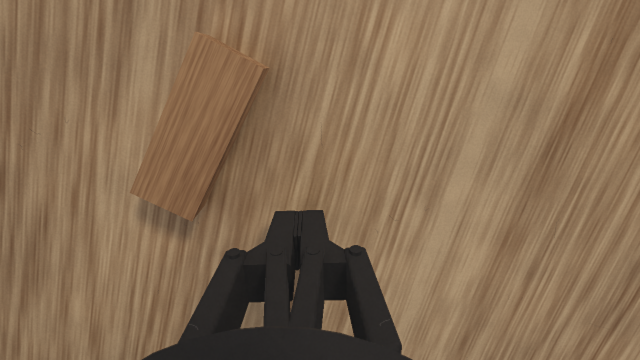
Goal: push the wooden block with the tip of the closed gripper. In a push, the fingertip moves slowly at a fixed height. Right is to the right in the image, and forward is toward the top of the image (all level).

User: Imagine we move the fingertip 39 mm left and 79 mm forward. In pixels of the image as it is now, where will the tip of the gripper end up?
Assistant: [194, 35]

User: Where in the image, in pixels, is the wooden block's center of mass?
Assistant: [200, 129]

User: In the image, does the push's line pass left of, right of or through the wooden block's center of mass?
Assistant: Right of it

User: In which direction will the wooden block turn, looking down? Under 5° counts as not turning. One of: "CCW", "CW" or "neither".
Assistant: CCW

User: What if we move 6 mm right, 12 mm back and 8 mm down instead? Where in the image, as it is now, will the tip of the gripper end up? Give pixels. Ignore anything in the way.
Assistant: [313, 243]

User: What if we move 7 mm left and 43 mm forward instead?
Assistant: [282, 130]
